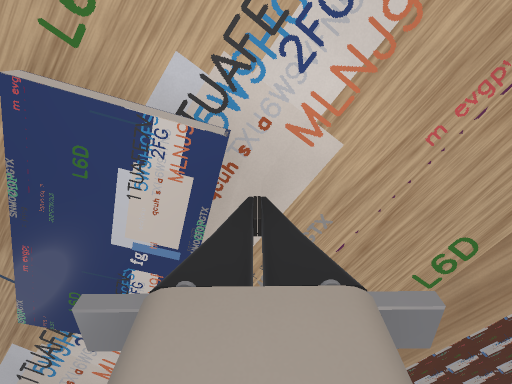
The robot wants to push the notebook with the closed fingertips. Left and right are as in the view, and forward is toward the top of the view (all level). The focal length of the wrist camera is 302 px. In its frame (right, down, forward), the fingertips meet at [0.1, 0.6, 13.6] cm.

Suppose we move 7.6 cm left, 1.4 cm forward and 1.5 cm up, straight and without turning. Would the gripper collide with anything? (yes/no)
yes
